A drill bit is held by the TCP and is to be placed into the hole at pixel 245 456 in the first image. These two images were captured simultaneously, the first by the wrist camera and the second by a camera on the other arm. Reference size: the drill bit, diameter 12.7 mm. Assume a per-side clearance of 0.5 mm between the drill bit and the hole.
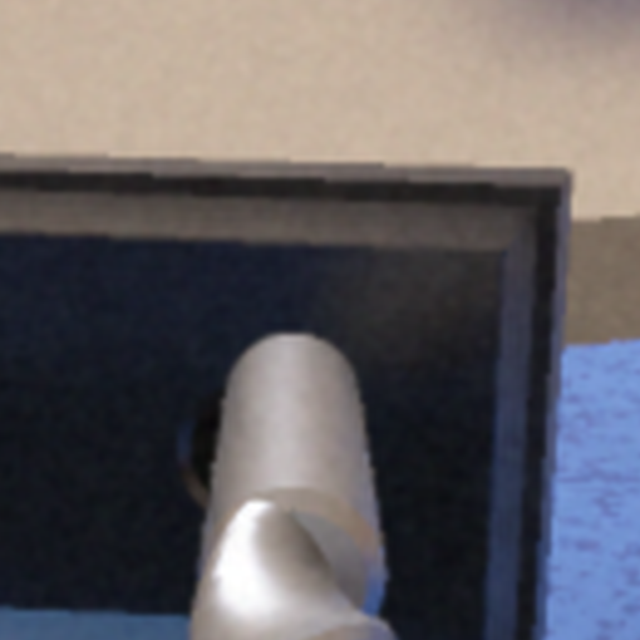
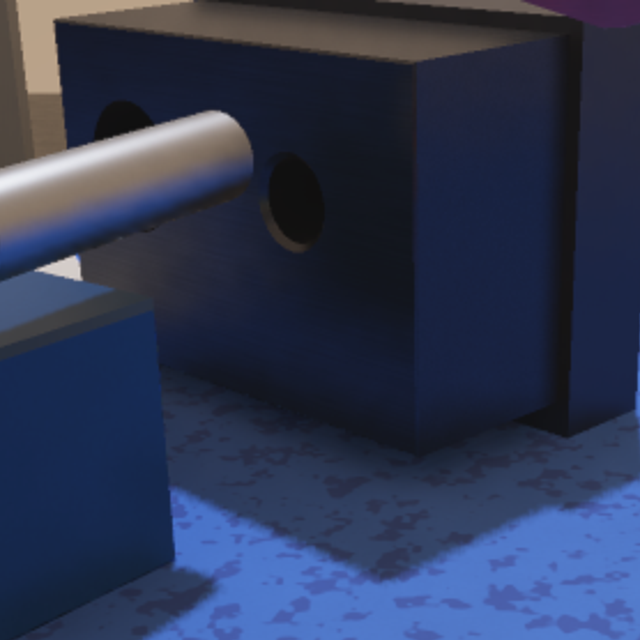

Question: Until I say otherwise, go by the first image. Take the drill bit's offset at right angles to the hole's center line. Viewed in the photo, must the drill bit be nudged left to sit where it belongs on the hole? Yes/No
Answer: Yes
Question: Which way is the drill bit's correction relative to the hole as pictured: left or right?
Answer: Left
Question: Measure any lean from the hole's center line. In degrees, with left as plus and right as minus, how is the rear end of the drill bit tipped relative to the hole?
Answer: -13.2°
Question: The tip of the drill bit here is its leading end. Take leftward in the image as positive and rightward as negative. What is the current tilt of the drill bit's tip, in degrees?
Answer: 13.2°
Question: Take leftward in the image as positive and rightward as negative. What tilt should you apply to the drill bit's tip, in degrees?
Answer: -13.2°
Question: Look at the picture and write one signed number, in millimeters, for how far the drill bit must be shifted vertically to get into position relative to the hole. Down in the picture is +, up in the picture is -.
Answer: +12.1 mm
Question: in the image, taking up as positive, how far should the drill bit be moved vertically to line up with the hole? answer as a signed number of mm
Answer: -12.1 mm
